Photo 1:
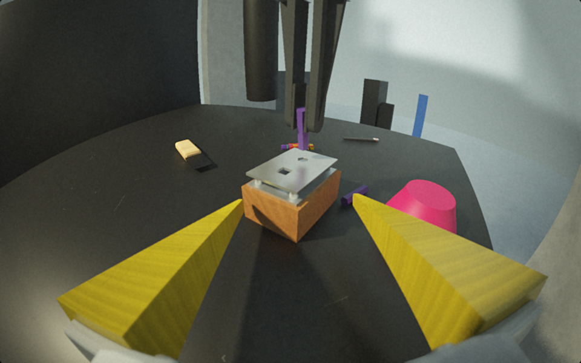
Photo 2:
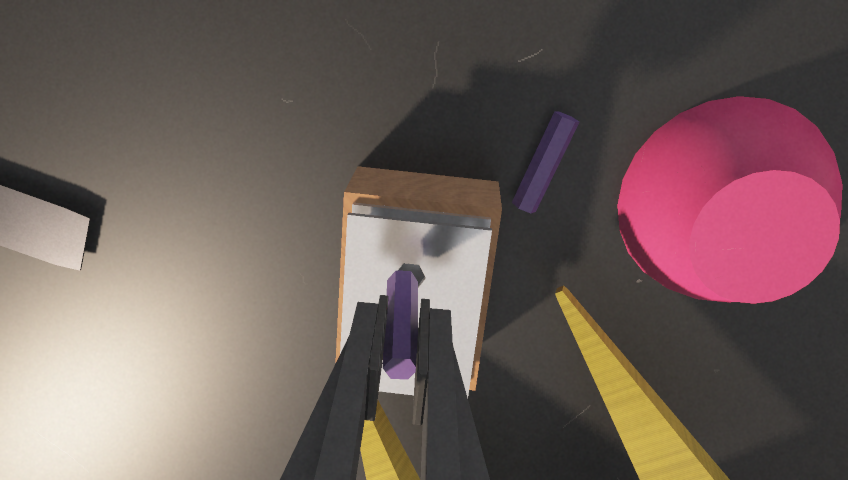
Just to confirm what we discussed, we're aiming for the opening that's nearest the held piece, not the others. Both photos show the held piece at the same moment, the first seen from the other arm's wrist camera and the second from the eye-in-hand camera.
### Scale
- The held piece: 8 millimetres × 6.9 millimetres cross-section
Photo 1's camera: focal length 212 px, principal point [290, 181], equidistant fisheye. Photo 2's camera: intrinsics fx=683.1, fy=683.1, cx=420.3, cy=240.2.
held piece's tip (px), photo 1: [303, 147]

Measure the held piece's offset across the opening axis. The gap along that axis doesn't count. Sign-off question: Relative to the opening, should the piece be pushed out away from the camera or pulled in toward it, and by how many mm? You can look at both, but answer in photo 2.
Out away from the camera, 2.2 mm
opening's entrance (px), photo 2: [410, 276]
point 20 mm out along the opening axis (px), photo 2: [403, 311]

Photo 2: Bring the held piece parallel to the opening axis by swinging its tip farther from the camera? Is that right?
yes

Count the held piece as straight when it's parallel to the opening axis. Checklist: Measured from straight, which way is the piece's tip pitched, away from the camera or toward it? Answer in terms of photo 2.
The tip is pitched 14.4° toward the camera.

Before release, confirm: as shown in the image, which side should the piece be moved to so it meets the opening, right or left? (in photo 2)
Right
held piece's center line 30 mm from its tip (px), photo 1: [302, 109]
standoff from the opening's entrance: 8.0 mm
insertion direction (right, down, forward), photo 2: [0.07, -0.39, 0.92]
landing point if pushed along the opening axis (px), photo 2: [405, 267]
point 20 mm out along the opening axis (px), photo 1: [304, 132]
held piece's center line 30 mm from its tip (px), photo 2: [400, 368]
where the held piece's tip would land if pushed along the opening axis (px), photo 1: [302, 157]

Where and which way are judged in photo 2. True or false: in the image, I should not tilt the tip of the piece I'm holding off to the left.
True

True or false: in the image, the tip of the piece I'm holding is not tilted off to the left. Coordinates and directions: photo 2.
False
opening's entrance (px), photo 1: [303, 159]

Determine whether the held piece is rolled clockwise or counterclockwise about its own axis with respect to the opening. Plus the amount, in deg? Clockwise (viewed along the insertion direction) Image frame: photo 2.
clockwise, 0.2°
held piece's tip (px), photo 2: [402, 280]
